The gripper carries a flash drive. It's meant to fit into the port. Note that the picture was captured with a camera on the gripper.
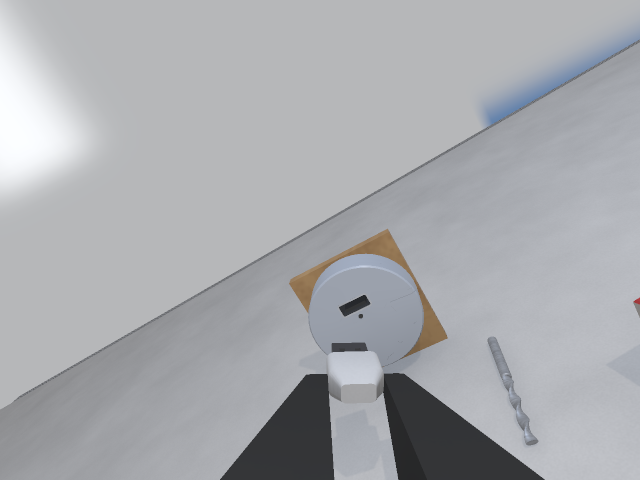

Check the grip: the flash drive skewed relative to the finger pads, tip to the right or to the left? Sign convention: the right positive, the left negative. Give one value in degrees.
-2
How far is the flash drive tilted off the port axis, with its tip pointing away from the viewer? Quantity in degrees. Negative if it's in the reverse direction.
7
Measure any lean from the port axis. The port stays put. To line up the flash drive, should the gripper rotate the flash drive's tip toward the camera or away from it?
Rotate the tip 7° toward the camera.
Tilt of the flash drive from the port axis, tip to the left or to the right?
left
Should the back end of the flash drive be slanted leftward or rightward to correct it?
It should be slanted leftward.
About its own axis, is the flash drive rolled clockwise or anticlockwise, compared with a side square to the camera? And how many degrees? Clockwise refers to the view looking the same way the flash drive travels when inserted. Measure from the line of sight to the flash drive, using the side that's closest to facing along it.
12° clockwise
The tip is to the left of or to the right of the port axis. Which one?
left
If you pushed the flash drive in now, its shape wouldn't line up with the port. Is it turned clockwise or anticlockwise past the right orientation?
It's turned clockwise past it.
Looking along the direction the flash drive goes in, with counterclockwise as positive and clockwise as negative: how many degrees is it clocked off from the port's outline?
-30°
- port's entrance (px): [354, 305]
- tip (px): [348, 348]
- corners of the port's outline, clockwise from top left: [338, 307], [365, 294], [370, 304], [344, 316]
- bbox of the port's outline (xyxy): [338, 294, 370, 316]
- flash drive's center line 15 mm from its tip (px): [353, 369]
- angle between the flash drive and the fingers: 4°
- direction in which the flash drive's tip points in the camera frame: [-0.04, -0.20, 0.98]
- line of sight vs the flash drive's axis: 26°
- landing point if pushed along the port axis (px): [349, 308]
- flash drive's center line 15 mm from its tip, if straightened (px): [347, 373]
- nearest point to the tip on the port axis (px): [354, 345]
